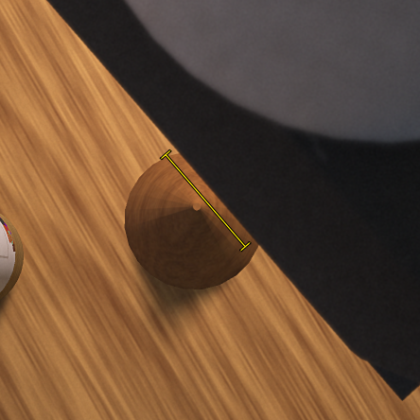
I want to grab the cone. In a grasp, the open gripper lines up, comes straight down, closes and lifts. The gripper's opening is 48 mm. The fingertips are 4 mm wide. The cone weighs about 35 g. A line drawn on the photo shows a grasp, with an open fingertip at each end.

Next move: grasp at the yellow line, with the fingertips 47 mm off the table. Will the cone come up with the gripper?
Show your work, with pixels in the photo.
Open fingertips: [165, 154] and [245, 246]
Way in: clear.
The fingers overlap it by 2 mm from their tips.
They meet a corner or a slope.
That's too steep for friction to hold.
Answer: No.
